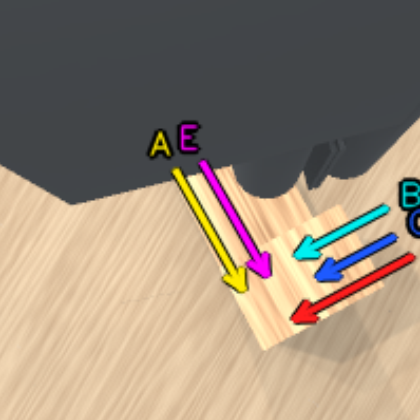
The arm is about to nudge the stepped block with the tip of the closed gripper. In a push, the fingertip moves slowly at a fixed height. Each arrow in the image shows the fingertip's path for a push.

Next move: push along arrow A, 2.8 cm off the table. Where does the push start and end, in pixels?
From [176, 171] to [242, 288]

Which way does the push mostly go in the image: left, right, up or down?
down

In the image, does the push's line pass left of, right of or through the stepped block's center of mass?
Left of it

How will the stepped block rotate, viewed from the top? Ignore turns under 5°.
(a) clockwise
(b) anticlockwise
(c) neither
b
